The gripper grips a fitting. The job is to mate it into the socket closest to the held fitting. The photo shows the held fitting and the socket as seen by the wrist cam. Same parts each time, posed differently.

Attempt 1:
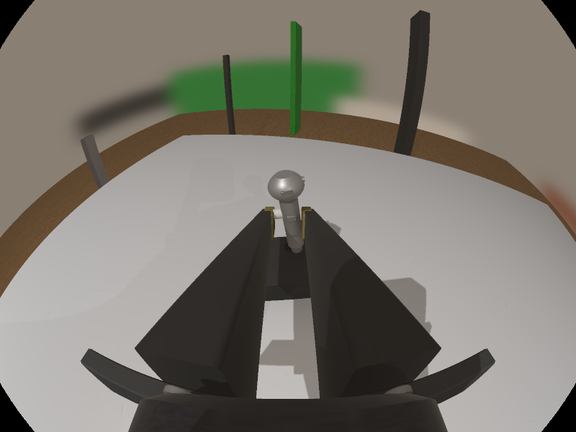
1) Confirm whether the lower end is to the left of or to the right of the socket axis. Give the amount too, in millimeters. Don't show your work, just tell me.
5.5 mm right

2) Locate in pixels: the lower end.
(296, 249)

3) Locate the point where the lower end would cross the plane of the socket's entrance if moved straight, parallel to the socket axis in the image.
(296, 249)

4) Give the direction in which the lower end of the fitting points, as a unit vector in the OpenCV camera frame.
[0.14, 0.77, 0.62]

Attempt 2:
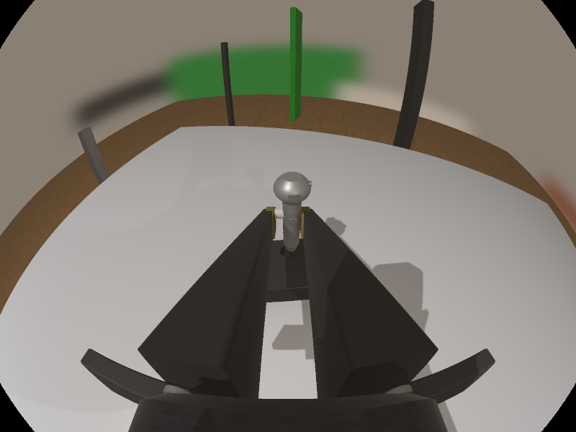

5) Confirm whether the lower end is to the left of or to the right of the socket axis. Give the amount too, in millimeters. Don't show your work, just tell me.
4.2 mm right

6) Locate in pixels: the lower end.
(291, 247)

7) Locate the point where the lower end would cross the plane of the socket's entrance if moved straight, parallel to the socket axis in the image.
(291, 252)

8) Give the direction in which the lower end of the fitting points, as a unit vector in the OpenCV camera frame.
[0.00, 0.73, 0.68]

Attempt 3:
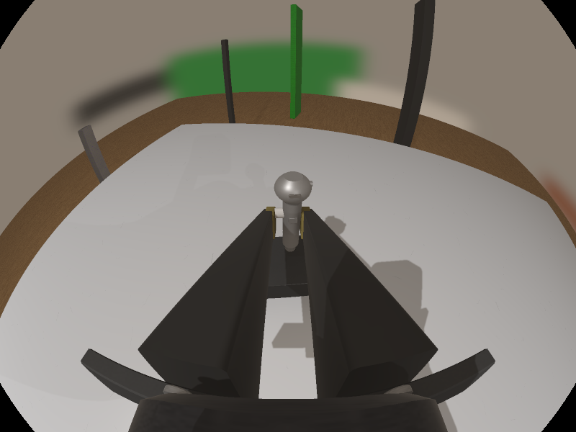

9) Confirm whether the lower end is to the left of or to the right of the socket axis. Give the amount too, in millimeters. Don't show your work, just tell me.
0.3 mm left

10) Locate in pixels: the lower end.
(290, 247)

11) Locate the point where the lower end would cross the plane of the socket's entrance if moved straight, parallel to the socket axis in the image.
(290, 251)

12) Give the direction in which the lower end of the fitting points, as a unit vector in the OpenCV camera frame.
[-0.02, 0.74, 0.68]

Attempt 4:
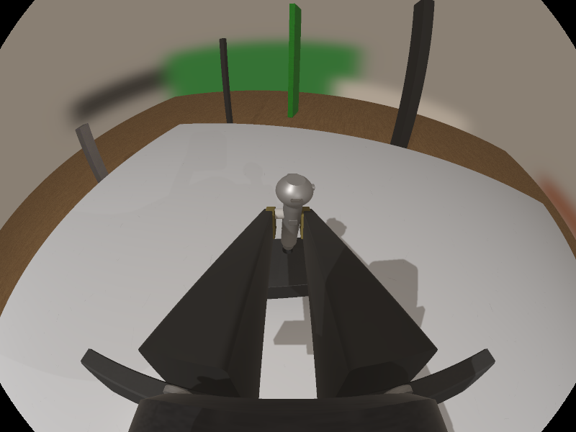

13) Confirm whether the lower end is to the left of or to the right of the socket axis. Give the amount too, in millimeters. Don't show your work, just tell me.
0.2 mm right

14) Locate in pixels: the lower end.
(288, 245)

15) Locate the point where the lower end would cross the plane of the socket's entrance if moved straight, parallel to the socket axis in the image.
(287, 253)

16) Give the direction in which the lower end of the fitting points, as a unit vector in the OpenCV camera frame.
[-0.07, 0.68, 0.73]
